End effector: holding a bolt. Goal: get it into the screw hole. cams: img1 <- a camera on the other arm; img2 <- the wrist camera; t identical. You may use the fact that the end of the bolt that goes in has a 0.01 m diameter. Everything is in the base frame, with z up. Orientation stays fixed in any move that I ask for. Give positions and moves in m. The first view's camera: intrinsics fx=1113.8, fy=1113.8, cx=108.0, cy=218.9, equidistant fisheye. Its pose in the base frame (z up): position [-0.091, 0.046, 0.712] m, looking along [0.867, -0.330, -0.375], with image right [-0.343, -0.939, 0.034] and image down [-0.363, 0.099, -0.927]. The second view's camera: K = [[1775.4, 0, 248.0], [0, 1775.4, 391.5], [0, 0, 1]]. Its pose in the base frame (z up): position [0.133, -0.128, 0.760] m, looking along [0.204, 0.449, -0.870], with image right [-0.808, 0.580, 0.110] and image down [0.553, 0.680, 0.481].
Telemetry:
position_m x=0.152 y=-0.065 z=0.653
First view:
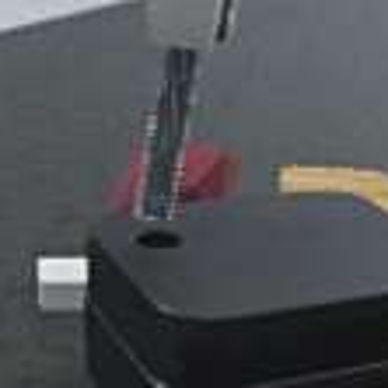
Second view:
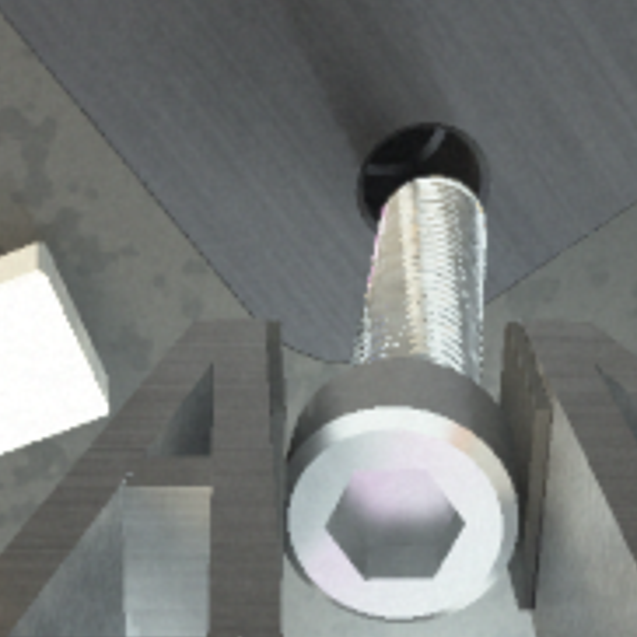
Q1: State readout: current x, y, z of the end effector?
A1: x=0.152 y=-0.065 z=0.653
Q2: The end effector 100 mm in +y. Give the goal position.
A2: x=0.152 y=0.035 z=0.653
